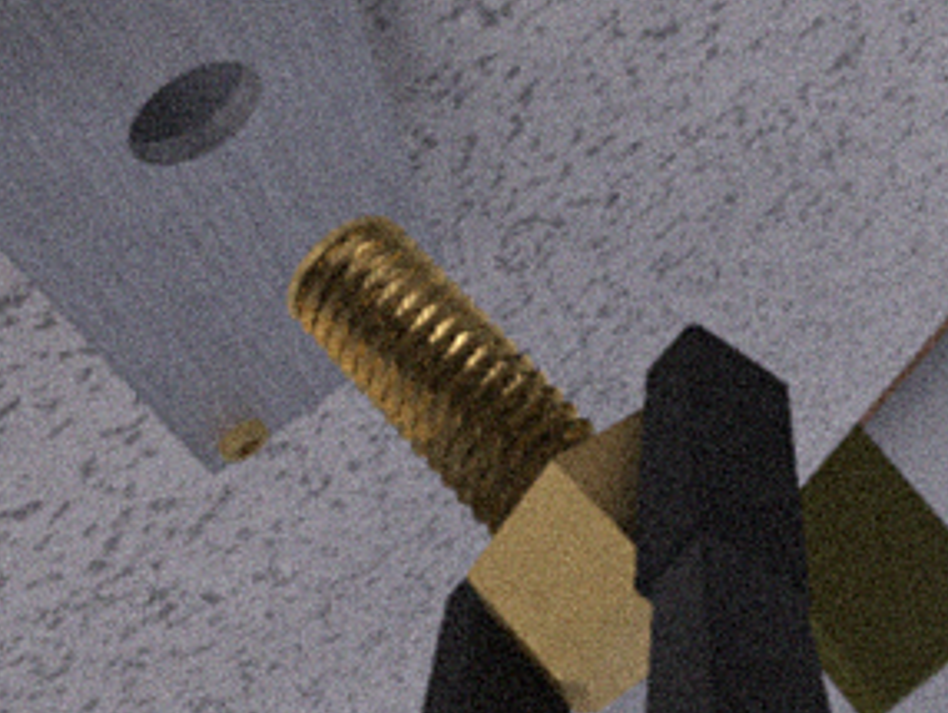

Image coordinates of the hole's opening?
x=196, y=114
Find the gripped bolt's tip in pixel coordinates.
x=341, y=265
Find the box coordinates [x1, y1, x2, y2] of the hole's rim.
[128, 61, 261, 166]
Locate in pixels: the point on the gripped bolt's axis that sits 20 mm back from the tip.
x=487, y=420
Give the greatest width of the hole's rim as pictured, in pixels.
149
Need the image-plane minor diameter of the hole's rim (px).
81
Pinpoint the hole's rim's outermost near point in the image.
x=171, y=79
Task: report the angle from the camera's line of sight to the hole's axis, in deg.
56
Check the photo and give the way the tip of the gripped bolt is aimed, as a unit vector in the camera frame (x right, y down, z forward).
[-0.69, -0.56, 0.46]
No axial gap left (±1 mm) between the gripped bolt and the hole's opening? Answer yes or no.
no
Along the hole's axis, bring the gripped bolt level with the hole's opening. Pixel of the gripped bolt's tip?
x=234, y=115
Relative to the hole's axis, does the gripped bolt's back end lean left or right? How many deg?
6 degrees right
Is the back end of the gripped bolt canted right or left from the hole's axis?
right
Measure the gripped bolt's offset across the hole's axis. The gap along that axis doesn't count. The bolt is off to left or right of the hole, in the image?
Right
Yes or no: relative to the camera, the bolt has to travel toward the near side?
Yes
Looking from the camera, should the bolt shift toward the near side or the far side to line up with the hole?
Near side
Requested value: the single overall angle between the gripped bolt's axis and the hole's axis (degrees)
7
